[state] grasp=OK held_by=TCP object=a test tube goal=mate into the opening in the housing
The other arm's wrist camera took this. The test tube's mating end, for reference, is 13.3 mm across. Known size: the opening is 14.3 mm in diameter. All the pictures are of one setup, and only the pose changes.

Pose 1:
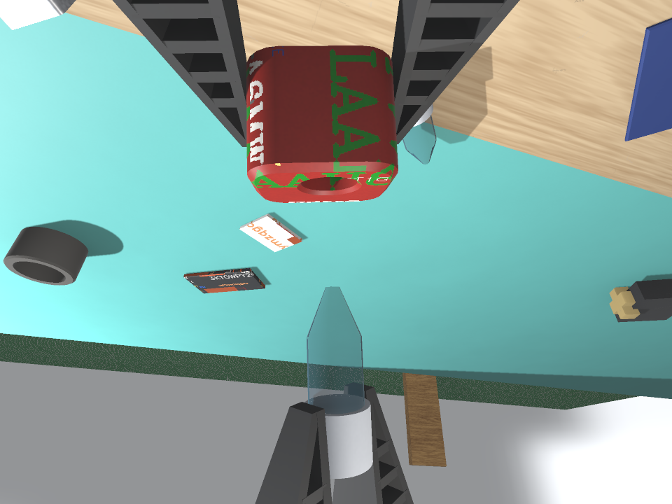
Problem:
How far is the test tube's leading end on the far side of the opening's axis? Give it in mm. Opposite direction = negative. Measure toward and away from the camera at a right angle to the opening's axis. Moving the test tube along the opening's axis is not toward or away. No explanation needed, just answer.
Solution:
0
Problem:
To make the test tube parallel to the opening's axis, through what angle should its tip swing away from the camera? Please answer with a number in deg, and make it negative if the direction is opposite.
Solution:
0
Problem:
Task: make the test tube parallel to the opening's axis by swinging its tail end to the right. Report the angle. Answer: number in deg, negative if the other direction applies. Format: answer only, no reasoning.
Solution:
0
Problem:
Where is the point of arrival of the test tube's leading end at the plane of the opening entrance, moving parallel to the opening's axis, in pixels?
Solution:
[329, 186]
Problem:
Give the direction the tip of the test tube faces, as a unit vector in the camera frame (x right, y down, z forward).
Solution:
[-0.03, -0.99, 0.11]
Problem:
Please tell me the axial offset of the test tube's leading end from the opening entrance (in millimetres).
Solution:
25 mm

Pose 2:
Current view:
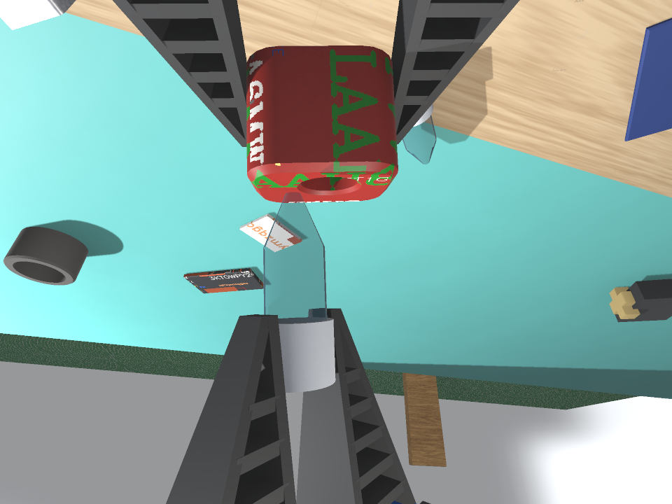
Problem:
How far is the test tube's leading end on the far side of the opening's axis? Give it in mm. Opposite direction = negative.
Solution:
-10
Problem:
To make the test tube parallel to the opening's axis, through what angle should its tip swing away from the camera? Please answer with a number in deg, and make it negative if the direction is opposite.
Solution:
0
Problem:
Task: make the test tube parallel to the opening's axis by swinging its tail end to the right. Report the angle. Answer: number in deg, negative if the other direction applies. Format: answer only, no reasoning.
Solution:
0
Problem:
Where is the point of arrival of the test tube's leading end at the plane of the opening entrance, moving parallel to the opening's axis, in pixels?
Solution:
[292, 174]
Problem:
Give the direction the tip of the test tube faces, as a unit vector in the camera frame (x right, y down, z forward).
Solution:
[-0.03, -0.99, 0.12]
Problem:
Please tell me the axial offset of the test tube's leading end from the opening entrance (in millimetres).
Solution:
4 mm

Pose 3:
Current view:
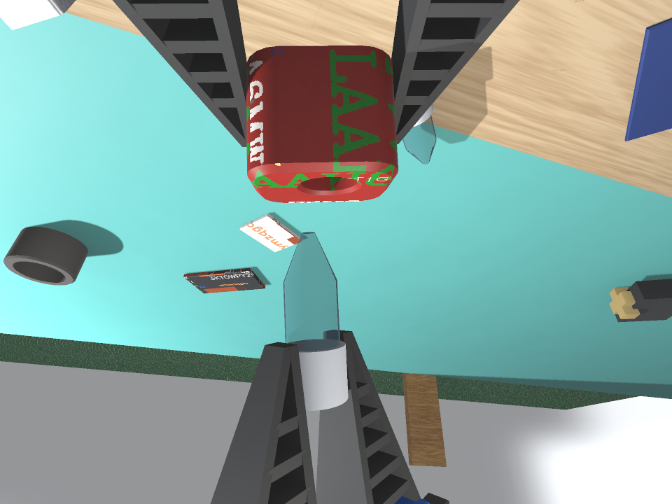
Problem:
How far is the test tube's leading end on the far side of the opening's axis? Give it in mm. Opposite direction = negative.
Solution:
0
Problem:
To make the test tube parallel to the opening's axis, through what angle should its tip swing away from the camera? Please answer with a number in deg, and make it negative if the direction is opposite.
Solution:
2
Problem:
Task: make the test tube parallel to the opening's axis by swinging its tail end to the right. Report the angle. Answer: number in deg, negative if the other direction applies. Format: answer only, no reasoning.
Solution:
-1
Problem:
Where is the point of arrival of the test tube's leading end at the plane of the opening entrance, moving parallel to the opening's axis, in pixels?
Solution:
[307, 187]
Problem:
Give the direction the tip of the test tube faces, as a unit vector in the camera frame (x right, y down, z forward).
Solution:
[-0.05, -1.00, 0.08]
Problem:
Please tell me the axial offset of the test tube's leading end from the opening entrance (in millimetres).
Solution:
12 mm

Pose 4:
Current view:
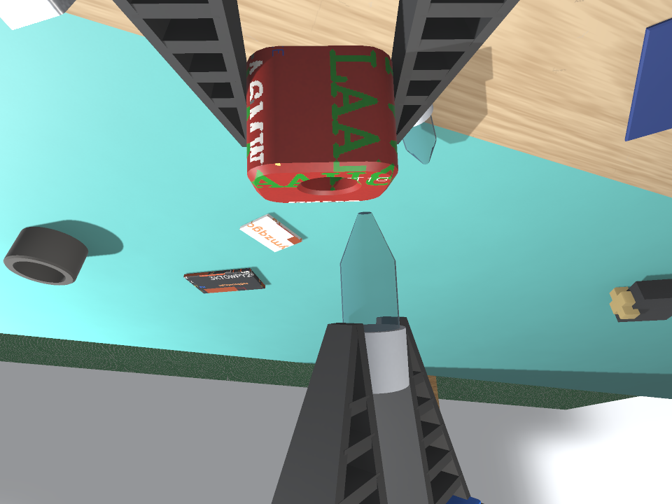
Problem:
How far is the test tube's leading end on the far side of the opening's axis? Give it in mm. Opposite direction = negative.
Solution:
-2
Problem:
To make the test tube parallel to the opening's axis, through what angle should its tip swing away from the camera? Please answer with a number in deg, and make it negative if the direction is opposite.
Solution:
1
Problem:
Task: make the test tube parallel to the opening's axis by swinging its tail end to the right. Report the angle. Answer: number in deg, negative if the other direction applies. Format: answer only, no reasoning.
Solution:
-1
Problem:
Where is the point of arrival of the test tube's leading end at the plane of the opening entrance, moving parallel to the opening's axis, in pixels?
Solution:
[363, 182]
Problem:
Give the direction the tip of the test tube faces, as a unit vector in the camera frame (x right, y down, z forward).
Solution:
[-0.04, -0.99, 0.10]
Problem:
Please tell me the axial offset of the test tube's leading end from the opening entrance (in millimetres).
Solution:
8 mm

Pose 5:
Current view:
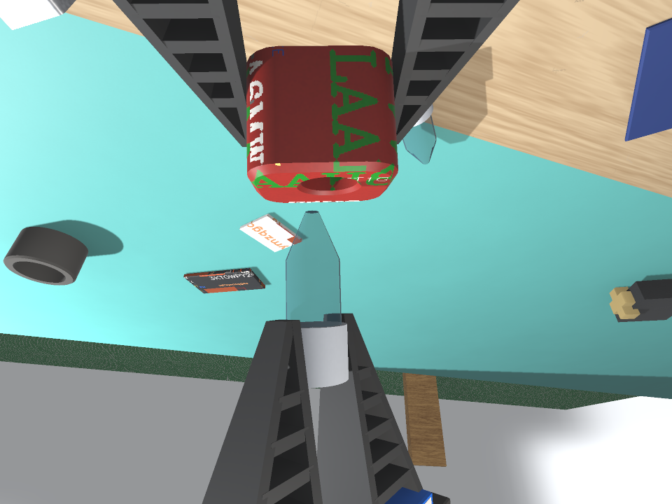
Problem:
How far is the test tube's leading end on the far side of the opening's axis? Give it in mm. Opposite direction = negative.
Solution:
0
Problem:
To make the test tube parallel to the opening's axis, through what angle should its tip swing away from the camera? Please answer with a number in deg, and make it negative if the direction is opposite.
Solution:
0
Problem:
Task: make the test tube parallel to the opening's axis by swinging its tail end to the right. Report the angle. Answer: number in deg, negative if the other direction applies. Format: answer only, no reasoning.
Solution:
1
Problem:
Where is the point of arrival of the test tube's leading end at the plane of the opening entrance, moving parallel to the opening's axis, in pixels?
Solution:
[311, 186]
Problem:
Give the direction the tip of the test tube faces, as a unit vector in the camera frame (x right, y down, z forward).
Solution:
[-0.02, -0.99, 0.12]
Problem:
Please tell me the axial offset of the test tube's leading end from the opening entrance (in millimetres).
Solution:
6 mm

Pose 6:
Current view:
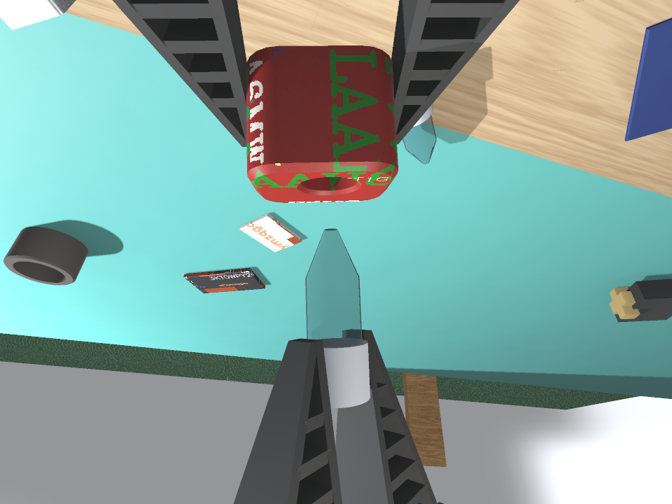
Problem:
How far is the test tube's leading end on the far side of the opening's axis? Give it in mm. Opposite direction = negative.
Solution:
0
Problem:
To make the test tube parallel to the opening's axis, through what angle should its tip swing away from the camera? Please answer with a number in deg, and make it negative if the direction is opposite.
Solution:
0
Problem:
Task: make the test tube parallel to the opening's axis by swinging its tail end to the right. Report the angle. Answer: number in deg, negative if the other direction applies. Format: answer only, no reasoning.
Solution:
0
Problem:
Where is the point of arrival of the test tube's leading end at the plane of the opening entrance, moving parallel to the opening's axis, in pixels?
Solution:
[329, 186]
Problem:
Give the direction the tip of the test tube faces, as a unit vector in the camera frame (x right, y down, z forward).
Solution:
[-0.03, -0.99, 0.11]
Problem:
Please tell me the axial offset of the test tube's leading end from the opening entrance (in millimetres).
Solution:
11 mm

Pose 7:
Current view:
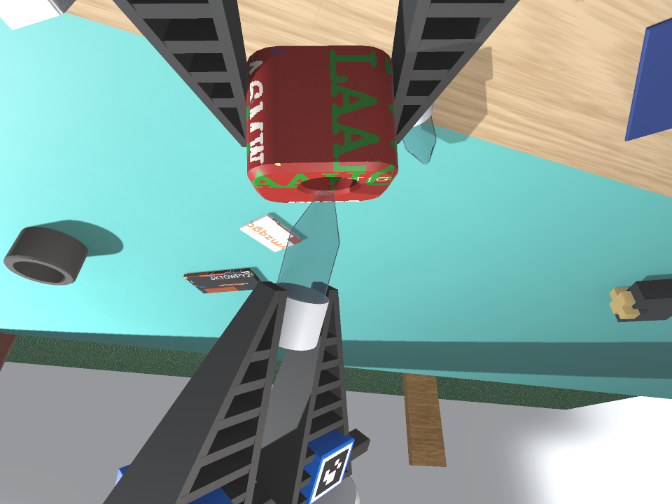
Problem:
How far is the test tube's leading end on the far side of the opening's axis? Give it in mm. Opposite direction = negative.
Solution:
2
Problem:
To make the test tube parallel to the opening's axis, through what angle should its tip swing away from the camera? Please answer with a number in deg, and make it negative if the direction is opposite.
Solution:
14
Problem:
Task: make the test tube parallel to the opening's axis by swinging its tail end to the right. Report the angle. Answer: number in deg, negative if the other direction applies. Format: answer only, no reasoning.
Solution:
17
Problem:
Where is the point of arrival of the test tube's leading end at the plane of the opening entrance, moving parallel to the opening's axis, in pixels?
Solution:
[327, 188]
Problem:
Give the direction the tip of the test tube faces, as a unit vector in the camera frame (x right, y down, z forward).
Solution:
[0.26, -0.96, -0.12]
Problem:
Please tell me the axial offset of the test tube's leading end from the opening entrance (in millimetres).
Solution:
1 mm

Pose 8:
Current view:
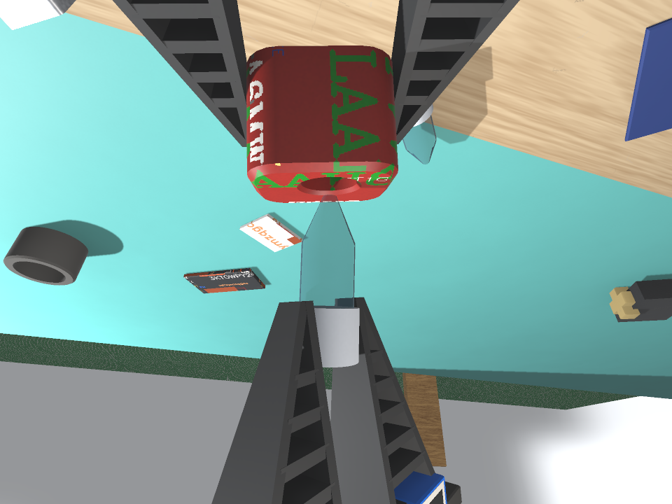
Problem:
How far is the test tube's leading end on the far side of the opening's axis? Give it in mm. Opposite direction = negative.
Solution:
0
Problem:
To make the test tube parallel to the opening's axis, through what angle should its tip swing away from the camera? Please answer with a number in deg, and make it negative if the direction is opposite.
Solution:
-1
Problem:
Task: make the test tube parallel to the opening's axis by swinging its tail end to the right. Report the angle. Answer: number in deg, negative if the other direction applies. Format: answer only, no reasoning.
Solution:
4
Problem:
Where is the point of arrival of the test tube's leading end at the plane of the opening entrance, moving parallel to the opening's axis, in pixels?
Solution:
[329, 186]
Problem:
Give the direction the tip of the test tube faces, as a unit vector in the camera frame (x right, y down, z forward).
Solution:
[0.03, -0.99, 0.12]
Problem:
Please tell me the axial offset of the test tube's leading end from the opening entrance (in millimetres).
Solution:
2 mm
